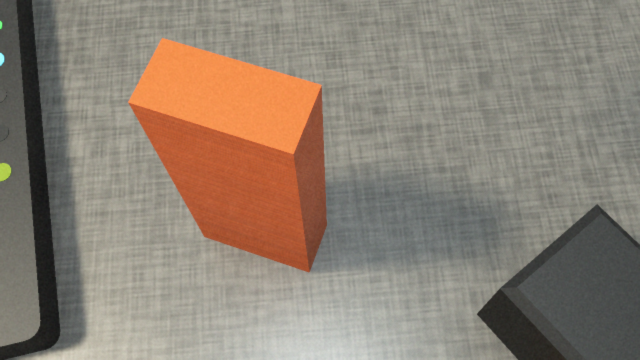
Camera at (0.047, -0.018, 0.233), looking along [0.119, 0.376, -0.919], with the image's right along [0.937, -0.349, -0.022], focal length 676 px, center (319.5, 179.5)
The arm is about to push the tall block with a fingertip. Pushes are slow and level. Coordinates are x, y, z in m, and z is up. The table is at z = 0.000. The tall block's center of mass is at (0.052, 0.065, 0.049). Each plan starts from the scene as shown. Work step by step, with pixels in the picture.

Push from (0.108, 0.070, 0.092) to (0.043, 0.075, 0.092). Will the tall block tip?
Center of mass: (249, 177)
Path: (435, 17) to (181, 86)
The push is 0.092 m up, and the edge of the base is 0.011 m past the center of mass.
Tipping takes table friction over about 0.1, and most tables have more.
Answer: Yes.

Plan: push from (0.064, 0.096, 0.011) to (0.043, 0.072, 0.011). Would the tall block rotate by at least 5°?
Center of mass: (249, 177)
Path: (266, 136) to (233, 213)
Looking along the push, its line passes 0.011 m right of the center of mass.
Pushing on the right turns it counterclockwise.
Answer: Yes.
